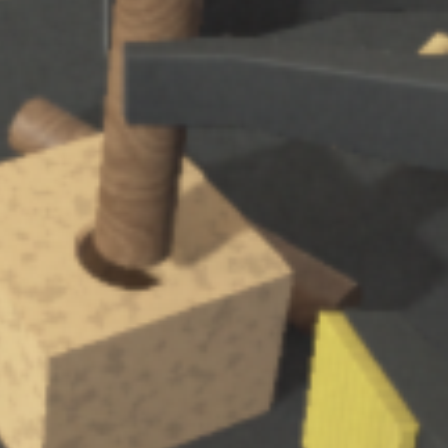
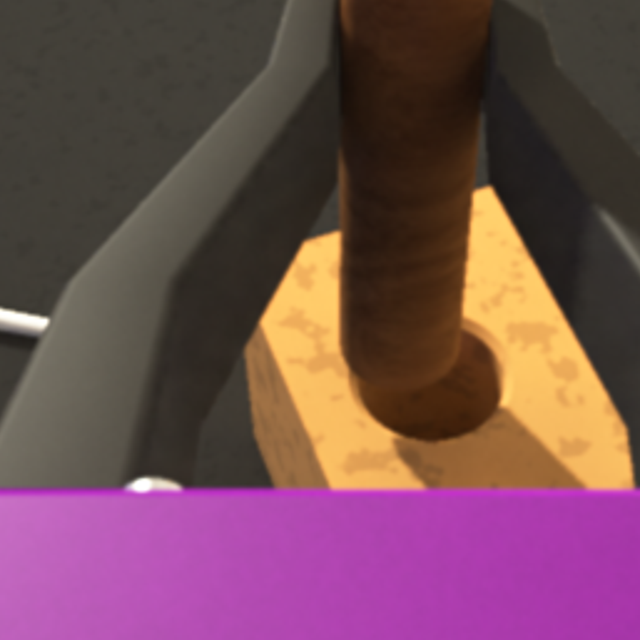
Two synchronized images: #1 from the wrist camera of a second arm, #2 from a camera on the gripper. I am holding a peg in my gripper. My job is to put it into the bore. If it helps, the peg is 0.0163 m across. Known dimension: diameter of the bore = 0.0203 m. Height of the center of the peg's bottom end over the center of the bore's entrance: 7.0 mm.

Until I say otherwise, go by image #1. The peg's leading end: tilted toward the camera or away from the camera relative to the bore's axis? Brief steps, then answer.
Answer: If it were straight, the peg would be seen about 47° from end-on
It's seen about 49° from end-on
Its upper end leans 49 - 47 = 2° away from the camera, so its leading end points toward the camera
Answer: Toward
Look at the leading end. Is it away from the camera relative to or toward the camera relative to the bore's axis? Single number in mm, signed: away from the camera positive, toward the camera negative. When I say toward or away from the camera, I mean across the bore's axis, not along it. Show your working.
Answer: Image #1: leading end at (133,241), bore at (127,251)
Image #2: leading end at (399,341), bore at (431,374)
Let g be the gap along the axis, d the offset away from image #1's camera, and s the offset to the right in image #1
s ≈ 1.0 mm
In image #1 it looks 2.2 mm out along the axis: 0.72 g + 0.69 d = 2.2
In image #2 it looks -4.3 mm across the axis (right is positive): 0.97 d - 0.23 s = -4.3
Solving: g = 7.1 mm, d = -4.2 mm
Answer: -4.2
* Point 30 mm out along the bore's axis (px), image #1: (138,143)
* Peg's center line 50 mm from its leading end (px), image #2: (413,56)
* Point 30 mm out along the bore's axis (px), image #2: (432,221)
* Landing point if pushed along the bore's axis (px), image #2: (399,374)
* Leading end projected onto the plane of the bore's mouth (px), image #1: (130,266)
